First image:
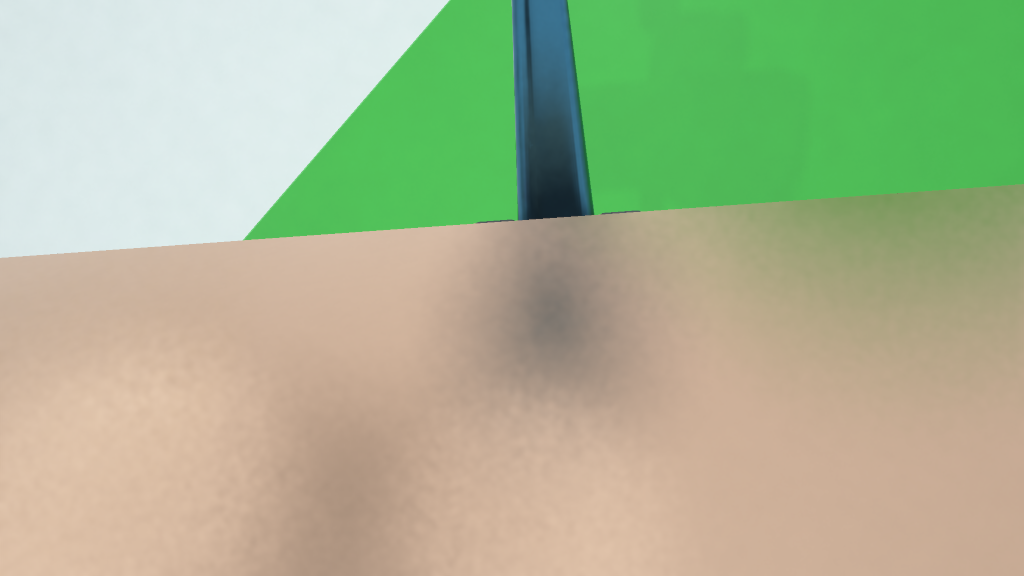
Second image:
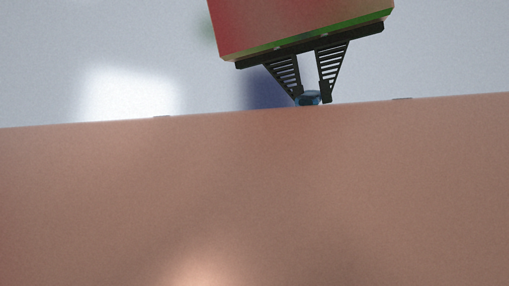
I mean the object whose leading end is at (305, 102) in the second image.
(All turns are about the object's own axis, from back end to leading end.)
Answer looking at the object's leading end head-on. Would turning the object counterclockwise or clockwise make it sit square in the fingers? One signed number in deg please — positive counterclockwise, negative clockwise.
19
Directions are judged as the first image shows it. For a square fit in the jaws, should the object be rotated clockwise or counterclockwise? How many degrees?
clockwise, 19°
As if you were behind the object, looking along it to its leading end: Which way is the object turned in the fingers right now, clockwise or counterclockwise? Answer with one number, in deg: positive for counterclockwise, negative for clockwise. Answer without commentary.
19
